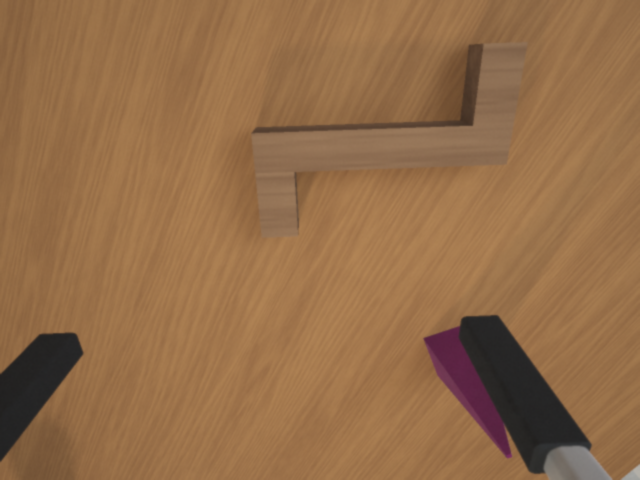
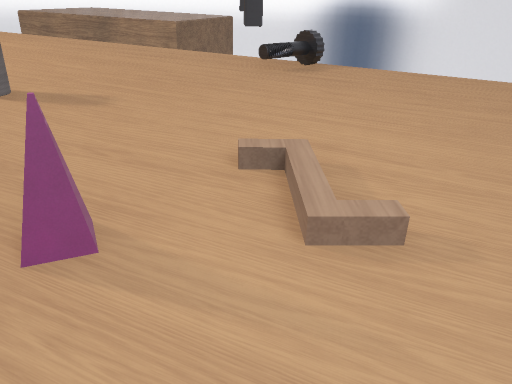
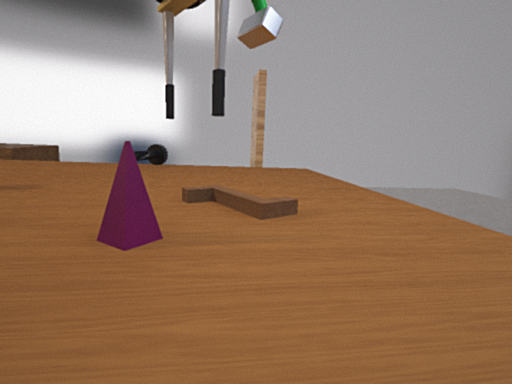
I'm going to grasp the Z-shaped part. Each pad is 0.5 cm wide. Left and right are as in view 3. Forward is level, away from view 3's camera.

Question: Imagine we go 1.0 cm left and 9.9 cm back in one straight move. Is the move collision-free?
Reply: Yes
